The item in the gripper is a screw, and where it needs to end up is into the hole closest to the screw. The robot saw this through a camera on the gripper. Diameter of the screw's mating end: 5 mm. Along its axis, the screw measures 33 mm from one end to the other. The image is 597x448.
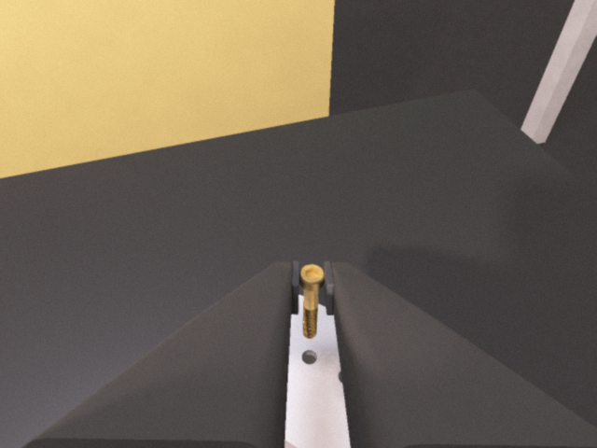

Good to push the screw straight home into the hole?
Yes. It's lined up and straight, so slide it straight in.
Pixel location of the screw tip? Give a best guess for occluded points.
[309, 332]
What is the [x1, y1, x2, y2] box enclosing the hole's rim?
[301, 349, 317, 364]
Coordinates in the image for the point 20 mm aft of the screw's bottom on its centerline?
[311, 299]
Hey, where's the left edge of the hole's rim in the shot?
[301, 356]
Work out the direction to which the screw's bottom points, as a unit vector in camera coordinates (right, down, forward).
[0.00, 0.71, 0.71]
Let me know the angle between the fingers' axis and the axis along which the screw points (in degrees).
59.3
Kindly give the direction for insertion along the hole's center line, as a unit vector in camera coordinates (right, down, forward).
[0.00, 0.69, 0.73]
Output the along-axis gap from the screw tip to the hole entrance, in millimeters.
17.9
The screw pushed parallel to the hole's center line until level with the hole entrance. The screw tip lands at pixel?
[309, 357]
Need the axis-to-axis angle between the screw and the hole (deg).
1.7
